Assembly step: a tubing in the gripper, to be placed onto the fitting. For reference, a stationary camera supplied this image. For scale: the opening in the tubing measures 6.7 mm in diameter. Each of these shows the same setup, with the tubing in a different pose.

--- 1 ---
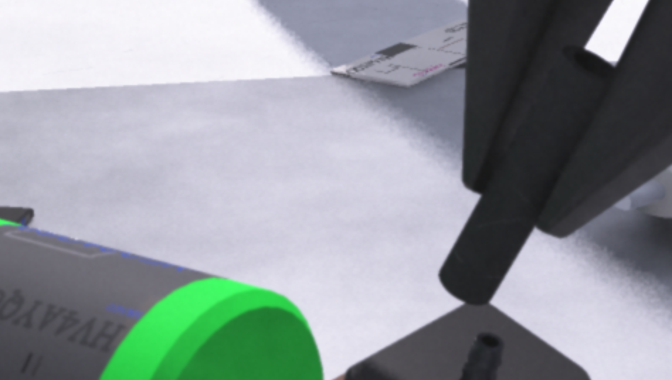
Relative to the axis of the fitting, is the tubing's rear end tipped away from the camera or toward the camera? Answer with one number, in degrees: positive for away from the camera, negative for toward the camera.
2.4

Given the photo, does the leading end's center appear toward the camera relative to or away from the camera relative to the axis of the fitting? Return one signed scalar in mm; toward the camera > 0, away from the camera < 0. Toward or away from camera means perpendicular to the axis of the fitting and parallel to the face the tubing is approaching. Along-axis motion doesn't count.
-9.9

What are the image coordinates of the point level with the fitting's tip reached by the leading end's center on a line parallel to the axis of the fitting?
[461, 296]

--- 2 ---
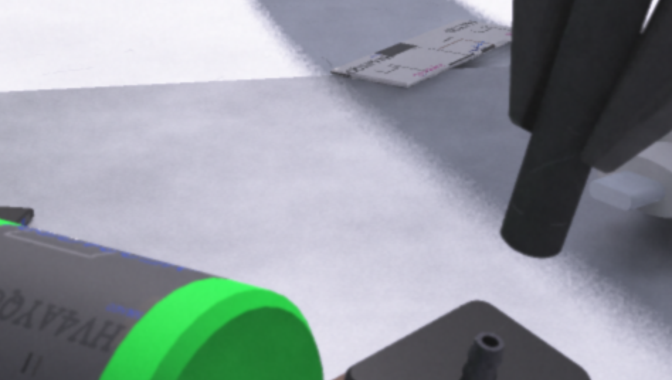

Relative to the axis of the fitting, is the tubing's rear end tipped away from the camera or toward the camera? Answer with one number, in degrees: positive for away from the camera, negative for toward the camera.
0.0

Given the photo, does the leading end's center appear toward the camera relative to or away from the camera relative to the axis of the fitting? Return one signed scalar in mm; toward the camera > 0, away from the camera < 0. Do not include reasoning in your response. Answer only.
-2.1

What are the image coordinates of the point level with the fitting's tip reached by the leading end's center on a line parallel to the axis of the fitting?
[497, 336]

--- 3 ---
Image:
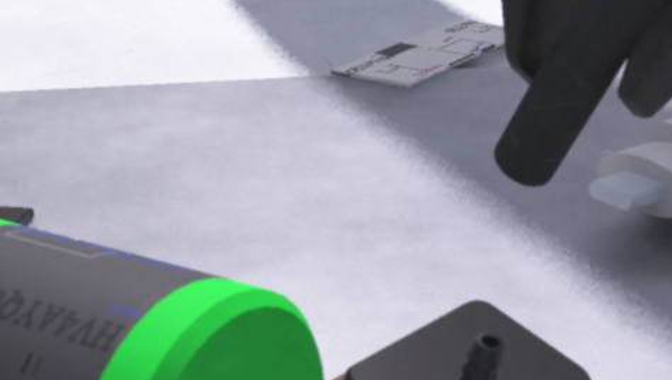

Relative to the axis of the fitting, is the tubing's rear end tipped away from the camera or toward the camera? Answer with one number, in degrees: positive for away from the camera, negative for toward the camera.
-12.6

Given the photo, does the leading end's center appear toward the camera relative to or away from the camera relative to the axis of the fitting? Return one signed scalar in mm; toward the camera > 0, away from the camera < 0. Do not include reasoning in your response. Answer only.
-9.3

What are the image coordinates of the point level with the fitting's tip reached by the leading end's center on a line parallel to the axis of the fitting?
[477, 303]

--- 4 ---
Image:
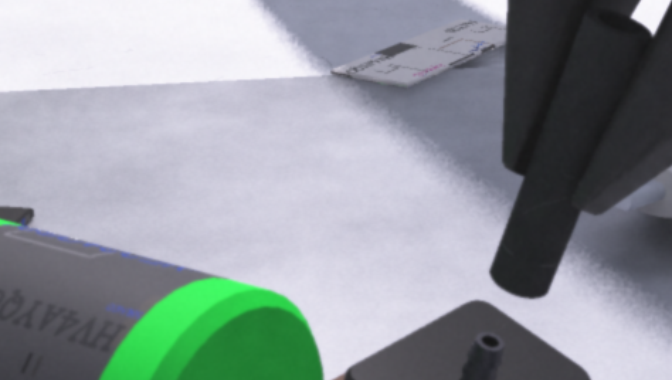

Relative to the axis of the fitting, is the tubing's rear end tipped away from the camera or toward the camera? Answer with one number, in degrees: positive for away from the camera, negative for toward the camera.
5.0

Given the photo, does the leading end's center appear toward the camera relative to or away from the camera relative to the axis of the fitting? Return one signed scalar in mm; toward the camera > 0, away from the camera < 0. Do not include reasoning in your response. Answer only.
-3.2

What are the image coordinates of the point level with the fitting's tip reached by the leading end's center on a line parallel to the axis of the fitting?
[500, 333]

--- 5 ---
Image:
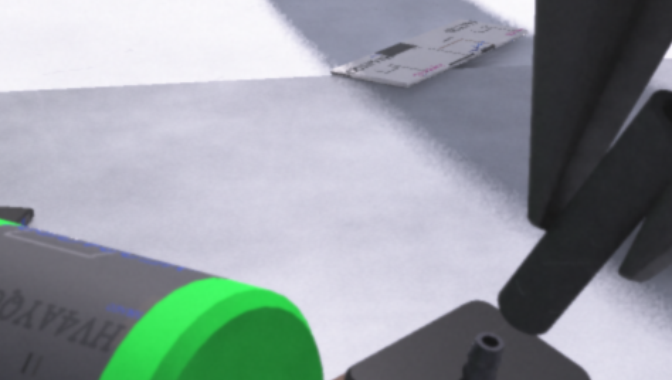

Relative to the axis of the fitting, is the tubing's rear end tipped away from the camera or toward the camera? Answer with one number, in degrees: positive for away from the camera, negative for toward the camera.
-7.6

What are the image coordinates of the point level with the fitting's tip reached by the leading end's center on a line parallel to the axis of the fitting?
[511, 346]
